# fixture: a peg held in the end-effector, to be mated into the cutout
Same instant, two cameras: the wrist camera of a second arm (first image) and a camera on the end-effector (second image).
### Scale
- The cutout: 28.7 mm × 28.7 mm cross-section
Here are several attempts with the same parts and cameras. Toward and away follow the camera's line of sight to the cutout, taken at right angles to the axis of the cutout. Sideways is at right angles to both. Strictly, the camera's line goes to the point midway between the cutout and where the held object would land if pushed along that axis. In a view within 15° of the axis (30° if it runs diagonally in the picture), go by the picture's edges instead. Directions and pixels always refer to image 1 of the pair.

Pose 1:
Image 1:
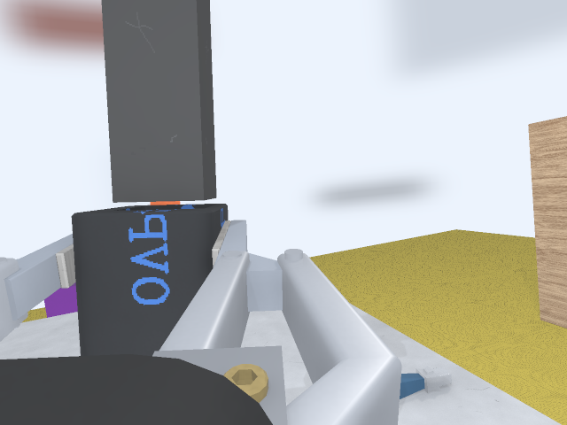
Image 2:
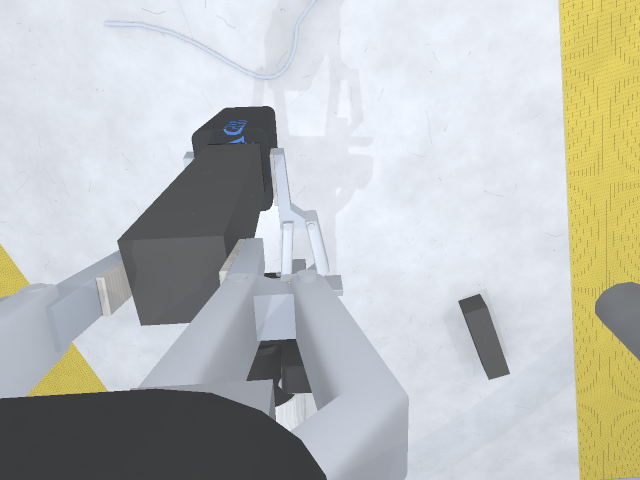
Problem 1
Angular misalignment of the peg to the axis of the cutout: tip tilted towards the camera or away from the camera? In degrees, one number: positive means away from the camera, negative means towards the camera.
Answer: 0.0

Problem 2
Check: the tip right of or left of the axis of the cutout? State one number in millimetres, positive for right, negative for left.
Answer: 0.0

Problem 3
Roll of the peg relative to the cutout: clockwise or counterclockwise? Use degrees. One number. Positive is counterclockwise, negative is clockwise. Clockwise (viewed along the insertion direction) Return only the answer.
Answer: 0.0
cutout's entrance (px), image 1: [171, 207]
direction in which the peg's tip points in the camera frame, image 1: [0.02, 1.00, 0.07]
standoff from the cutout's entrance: 2.5 mm

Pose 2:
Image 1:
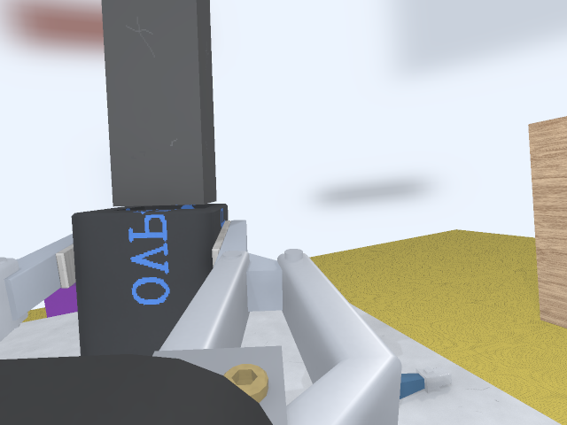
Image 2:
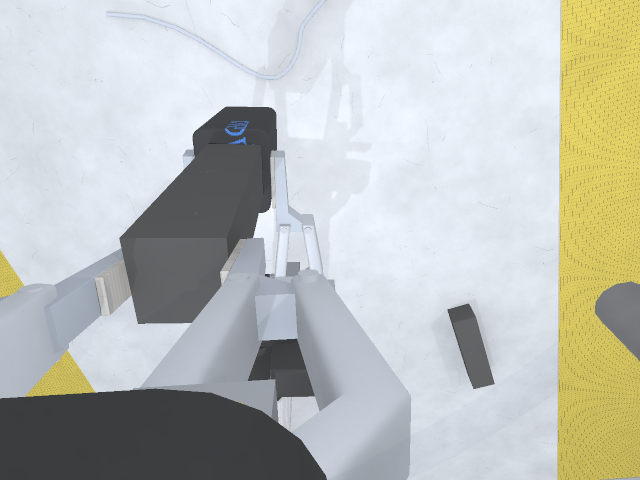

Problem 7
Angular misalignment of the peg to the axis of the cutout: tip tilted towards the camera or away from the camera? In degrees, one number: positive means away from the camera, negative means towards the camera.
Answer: 0.0

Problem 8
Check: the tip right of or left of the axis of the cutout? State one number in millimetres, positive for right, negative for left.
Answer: 0.0

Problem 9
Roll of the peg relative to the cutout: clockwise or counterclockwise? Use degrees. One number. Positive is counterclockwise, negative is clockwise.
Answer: 0.0
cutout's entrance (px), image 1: [171, 207]
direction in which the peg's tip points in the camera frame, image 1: [0.02, 1.00, 0.07]
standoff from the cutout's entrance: 1.3 mm

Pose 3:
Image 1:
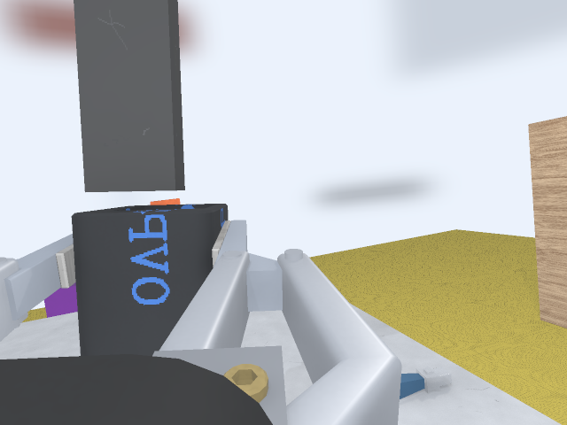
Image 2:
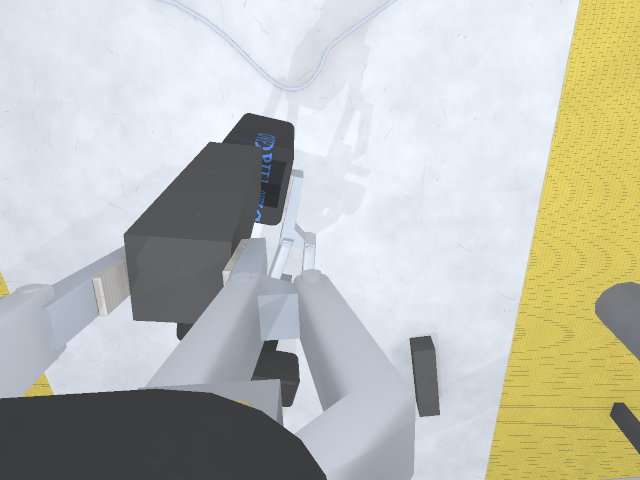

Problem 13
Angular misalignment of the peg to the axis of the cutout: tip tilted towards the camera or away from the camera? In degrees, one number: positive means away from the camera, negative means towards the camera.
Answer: 0.1

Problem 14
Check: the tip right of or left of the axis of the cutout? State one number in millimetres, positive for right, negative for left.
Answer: -10.0

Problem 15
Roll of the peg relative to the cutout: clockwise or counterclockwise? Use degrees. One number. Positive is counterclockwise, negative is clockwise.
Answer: 6.8
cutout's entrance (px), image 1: [171, 207]
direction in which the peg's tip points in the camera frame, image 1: [0.02, 1.00, 0.07]
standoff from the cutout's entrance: 5.9 mm

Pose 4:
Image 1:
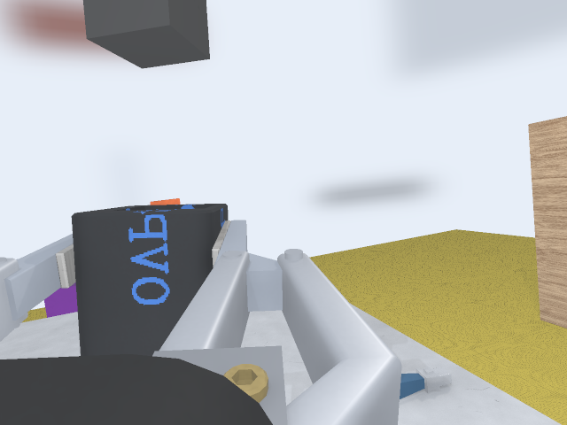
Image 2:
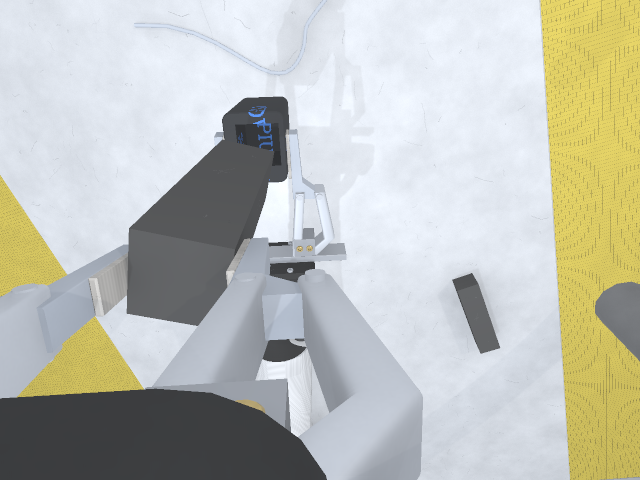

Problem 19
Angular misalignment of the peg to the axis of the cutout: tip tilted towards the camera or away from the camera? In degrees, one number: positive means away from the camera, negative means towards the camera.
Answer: -0.7

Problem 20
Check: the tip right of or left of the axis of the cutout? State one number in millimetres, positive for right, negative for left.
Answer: -3.4

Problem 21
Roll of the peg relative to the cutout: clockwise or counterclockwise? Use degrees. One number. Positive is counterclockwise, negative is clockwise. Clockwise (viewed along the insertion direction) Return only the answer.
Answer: -14.8
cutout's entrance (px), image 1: [171, 207]
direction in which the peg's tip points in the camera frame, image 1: [0.05, 1.00, 0.07]
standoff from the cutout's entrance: 53.9 mm

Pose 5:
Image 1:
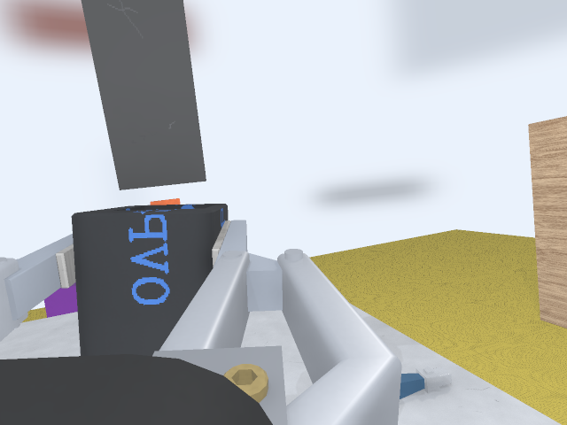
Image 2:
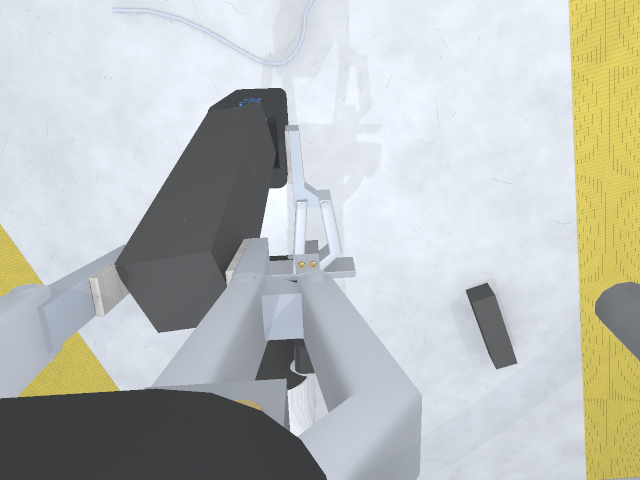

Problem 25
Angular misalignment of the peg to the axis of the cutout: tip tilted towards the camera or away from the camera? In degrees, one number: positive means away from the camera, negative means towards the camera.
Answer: 10.8

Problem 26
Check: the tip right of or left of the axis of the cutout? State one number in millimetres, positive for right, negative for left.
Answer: -0.8

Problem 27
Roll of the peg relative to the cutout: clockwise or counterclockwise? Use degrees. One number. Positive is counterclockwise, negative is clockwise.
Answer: 9.9
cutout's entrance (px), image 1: [171, 207]
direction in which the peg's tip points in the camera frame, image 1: [0.07, 0.96, 0.28]
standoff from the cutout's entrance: 10.4 mm

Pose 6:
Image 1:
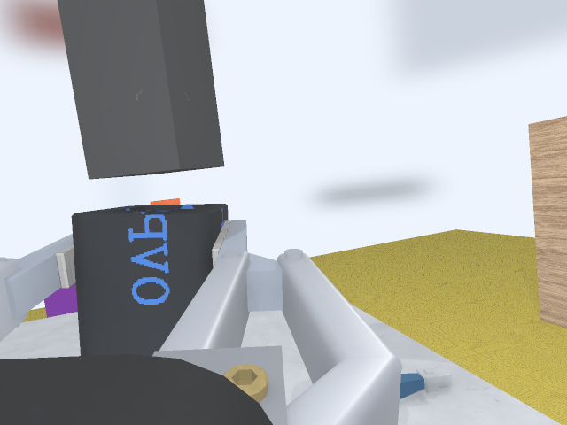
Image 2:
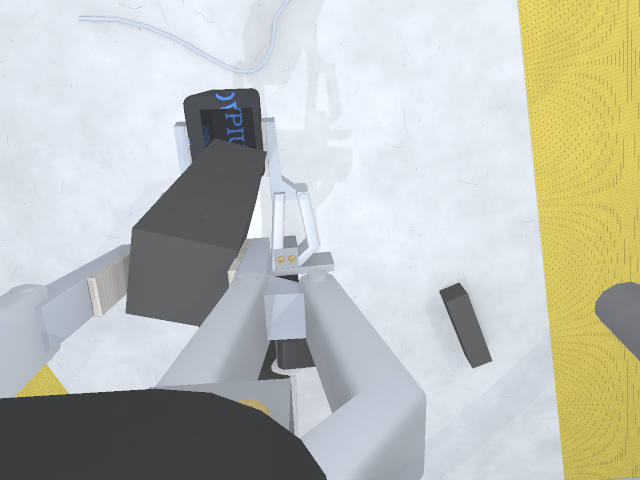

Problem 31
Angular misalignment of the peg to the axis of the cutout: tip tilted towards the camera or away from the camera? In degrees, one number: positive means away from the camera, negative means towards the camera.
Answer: 1.6

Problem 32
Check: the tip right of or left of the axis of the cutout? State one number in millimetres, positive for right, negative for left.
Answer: -2.1

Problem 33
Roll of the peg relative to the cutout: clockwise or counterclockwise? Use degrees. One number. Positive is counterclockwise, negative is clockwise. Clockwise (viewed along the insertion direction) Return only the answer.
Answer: -16.9
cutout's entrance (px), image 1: [171, 207]
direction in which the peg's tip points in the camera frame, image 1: [0.10, 0.99, 0.13]
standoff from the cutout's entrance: 11.5 mm
